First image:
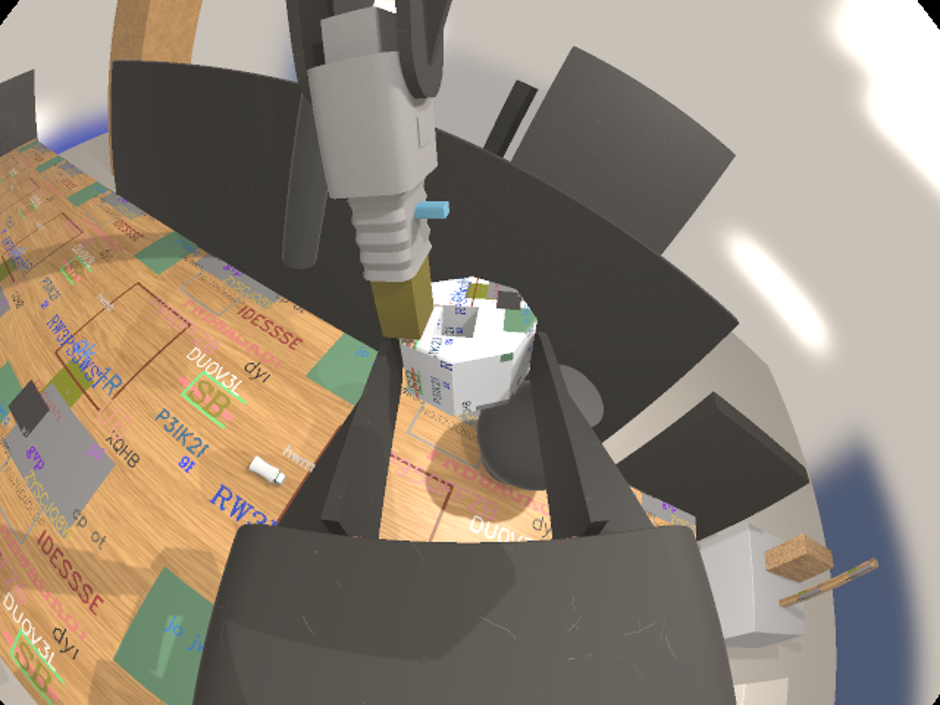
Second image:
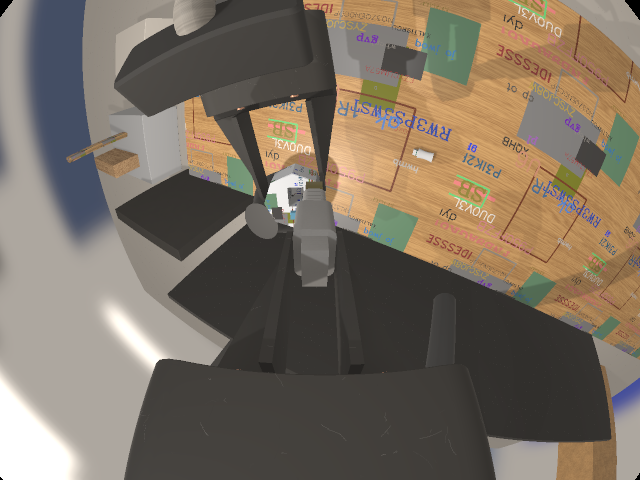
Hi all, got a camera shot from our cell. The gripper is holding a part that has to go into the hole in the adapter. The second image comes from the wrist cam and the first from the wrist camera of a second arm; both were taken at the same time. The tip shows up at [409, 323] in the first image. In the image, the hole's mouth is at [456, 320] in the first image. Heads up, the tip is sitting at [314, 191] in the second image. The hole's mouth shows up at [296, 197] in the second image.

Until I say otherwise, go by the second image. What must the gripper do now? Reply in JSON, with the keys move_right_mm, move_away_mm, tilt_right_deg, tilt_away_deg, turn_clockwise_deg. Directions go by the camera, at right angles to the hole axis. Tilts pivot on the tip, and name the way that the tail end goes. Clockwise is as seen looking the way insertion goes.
{"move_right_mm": -12.5, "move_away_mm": 7.6, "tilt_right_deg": -1, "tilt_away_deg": 1, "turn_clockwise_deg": -3}
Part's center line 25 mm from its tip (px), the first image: [397, 249]
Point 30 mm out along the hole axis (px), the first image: [453, 230]
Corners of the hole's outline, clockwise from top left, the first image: [442, 304], [478, 307], [472, 338], [432, 334]
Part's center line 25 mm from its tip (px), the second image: [314, 206]
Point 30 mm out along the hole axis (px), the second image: [292, 217]
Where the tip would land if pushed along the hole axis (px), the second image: [314, 189]
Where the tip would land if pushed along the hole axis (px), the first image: [410, 328]

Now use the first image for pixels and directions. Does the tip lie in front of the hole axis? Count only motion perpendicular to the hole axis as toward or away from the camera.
Yes

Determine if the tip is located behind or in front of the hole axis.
In front
